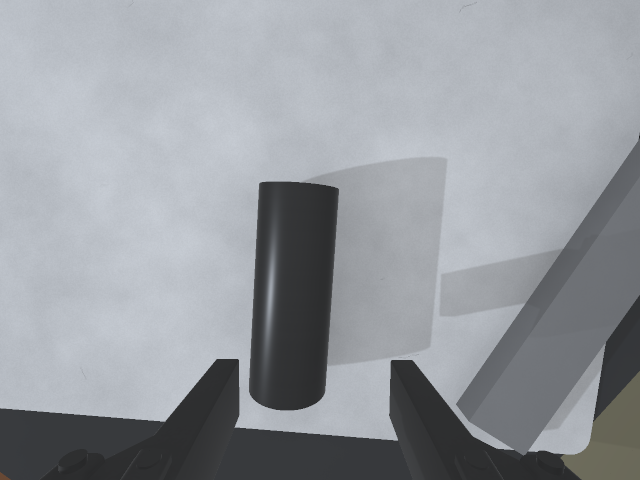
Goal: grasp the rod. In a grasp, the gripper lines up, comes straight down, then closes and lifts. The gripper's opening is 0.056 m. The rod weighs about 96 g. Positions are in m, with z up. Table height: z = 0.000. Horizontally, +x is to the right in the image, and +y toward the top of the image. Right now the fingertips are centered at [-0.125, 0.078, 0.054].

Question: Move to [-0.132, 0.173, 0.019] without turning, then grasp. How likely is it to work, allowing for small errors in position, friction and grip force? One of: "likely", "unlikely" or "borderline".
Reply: unlikely

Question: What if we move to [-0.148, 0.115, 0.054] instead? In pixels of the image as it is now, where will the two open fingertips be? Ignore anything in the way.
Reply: [173, 291] and [328, 292]

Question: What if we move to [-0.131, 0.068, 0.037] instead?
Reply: [233, 389] and [364, 390]

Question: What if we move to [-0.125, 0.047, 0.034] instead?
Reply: [252, 429] and [377, 429]

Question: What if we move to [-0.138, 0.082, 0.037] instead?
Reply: [218, 357] and [349, 358]
